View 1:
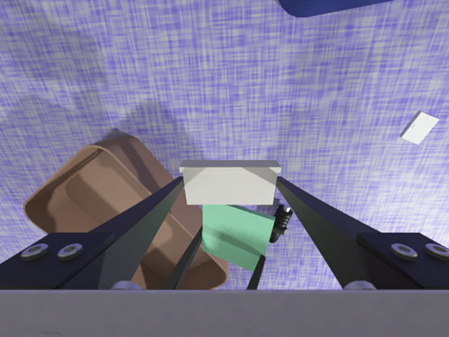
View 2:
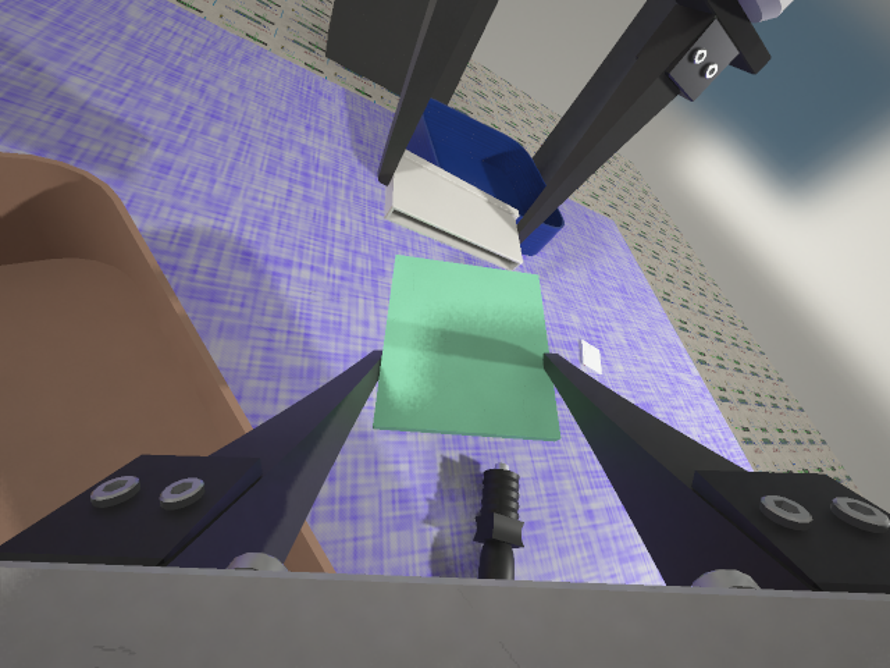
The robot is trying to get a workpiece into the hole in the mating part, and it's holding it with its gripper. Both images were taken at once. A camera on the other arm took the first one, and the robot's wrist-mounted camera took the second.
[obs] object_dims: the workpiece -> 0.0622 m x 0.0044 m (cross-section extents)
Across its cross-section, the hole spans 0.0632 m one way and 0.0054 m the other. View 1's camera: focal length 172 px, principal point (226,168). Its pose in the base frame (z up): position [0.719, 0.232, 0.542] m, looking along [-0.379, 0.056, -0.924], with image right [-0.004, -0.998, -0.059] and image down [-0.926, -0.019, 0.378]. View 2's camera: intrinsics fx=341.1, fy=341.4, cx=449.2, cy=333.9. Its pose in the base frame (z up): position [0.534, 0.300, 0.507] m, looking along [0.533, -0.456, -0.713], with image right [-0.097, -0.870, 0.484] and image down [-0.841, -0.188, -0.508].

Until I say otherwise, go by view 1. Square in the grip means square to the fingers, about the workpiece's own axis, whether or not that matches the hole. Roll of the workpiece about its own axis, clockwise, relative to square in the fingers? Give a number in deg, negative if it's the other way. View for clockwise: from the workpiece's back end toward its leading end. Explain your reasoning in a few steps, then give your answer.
Across its leading end, its midline runs from (204,195) to (274,218)
Square in the fingers, that would run from (208,192) to (272,223)
So it's rolled about 11° clockwise
Answer: 11

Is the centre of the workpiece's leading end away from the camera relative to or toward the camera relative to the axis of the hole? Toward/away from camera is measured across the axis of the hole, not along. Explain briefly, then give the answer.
View 1: leading end at (237,206), hole at (229,201)
View 2: leading end at (468,268), hole at (459,243)
Let g be the gap along the axis, d the offset away from view 1's camera, and s the offset to the right in view 1
s ≈ 6.1 mm
In view 1 it looks 4.0 mm out along the axis: 0.78 g - 0.63 d + 0.02 s = 4.0
In view 2 it looks 10.5 mm out along the axis: 0.74 g + 0.56 d + 0.38 s = 10.5
Solving: g = 8.1 mm, d = 3.9 mm
Answer: Away

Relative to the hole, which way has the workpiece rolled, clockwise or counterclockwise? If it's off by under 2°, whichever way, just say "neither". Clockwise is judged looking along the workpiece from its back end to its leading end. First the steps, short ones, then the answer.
Across its leading end, its midline runs from (204,195) to (274,218)
Matched to the hole, that would run from (199,204) to (274,208)
So it's rolled about 22° counterclockwise
Answer: Counterclockwise

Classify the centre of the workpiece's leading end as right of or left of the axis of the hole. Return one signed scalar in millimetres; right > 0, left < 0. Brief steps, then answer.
Leading end at (237,206), hole at (229,201)
Gap along the axis ≈ 8.1 mm
Pushed straight in, it lands at (237,198)
Its miss has a component of 7.6 px right
Scale that way ≈ 1.25 px/mm
Offset = 7.6 / 1.25 = 6.1 mm
Answer: 6.1

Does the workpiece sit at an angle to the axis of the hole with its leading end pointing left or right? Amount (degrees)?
Right, 4°

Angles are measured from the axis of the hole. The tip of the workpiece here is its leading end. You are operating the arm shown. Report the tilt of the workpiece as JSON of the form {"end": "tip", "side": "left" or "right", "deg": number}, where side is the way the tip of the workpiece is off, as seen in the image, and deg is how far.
{"end": "tip", "side": "right", "deg": 4}
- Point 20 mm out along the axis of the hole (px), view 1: (229,220)
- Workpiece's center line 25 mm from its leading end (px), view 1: (234,228)
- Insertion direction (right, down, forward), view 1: [0.00, -0.88, -0.47]
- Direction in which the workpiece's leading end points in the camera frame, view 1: [0.07, -0.88, -0.47]
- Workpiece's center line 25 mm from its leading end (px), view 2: (468,316)
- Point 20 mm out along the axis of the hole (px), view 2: (462,281)
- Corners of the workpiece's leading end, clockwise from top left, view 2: (395,254), (538,274), (534,280), (395,261)
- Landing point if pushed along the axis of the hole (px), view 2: (467,253)

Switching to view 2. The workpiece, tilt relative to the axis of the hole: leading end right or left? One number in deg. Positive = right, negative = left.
3

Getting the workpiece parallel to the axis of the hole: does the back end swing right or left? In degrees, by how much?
Right, 3°
